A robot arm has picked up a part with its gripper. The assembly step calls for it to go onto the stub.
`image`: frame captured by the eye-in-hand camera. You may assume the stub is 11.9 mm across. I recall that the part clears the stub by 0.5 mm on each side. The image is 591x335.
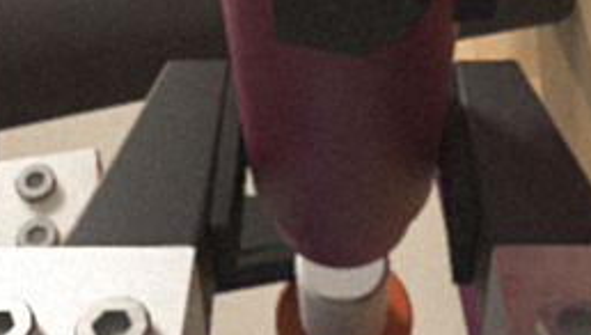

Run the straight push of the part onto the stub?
Yes. It's lined up and straight, so push it straight on.
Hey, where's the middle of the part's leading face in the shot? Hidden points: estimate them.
(342, 203)
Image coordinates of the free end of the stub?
(343, 259)
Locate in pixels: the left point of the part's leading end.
(272, 203)
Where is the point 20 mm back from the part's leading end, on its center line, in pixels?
(342, 109)
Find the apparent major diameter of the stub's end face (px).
81
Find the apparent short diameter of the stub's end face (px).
77
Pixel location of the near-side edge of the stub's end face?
(343, 299)
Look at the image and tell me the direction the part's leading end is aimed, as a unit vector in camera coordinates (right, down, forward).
[0.01, 0.63, 0.78]
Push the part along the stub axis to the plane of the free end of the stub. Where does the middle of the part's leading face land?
(343, 256)
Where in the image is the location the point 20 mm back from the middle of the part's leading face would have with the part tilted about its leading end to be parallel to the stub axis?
(342, 109)
